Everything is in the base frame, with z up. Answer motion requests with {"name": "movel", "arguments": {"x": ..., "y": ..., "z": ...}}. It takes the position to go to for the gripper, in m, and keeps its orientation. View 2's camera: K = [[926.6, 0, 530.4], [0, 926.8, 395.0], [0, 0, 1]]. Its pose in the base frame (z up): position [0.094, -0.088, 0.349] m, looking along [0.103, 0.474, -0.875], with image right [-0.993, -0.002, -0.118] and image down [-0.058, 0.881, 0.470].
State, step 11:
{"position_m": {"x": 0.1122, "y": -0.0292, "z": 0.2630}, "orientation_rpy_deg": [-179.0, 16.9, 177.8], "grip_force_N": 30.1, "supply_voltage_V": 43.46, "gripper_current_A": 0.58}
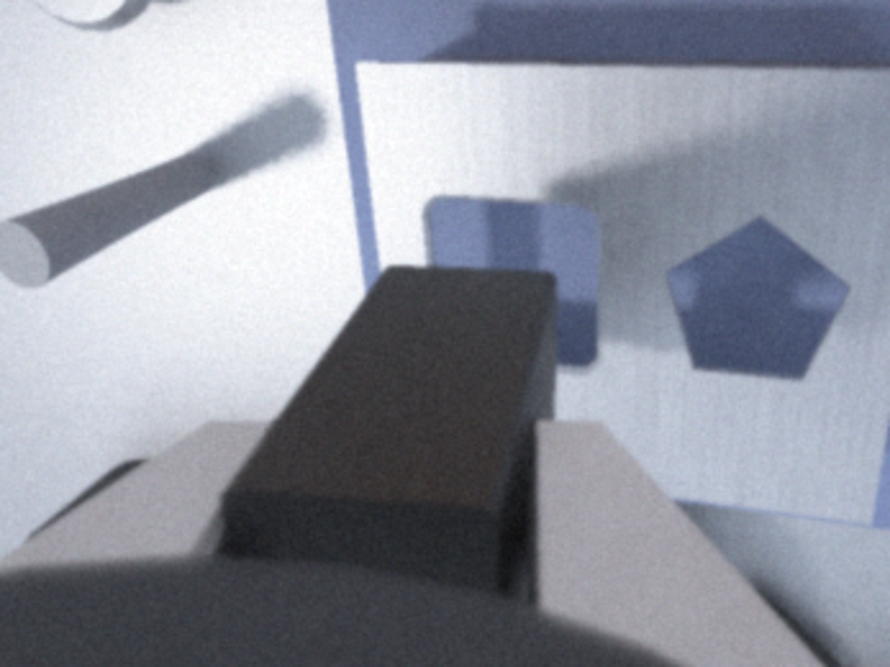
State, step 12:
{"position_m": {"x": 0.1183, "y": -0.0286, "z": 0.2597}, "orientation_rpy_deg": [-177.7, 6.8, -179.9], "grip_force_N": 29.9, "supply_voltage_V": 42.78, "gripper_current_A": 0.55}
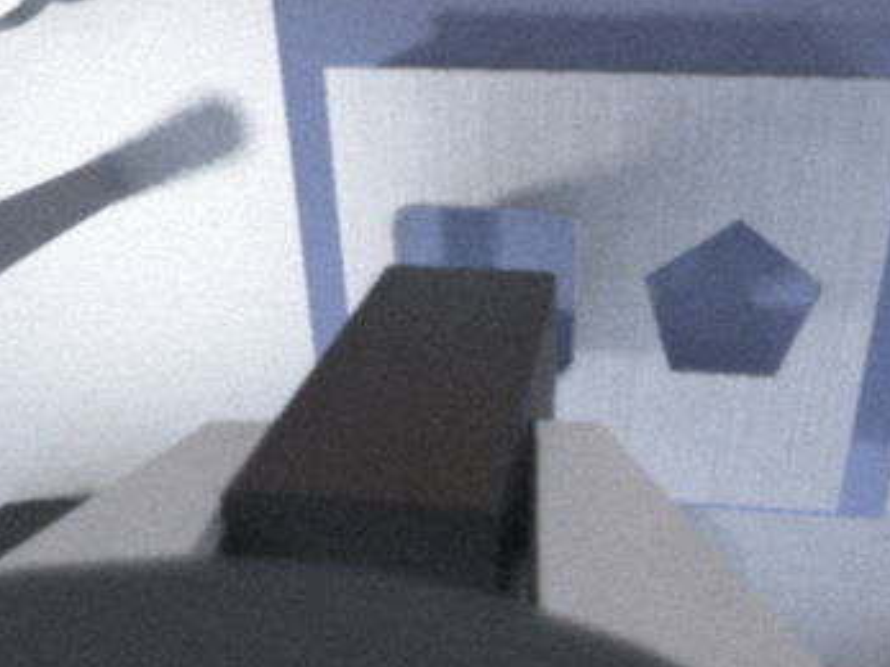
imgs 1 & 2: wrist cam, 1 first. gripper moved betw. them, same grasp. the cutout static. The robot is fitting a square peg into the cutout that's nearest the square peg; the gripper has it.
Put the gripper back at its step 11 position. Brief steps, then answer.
Now at {"x": 0.1183, "y": -0.0286, "z": 0.2597}
Move by {"x": -0.0061, "y": -0.0006, "z": 0.0033}
x: 0.1183 - 0.0061 = 0.1122
y: -0.0286 - 0.0006 = -0.0292
z: 0.2597 + 0.0033 = 0.2630
Final answer: {"name": "movel", "arguments": {"x": 0.1122, "y": -0.0292, "z": 0.2630}}
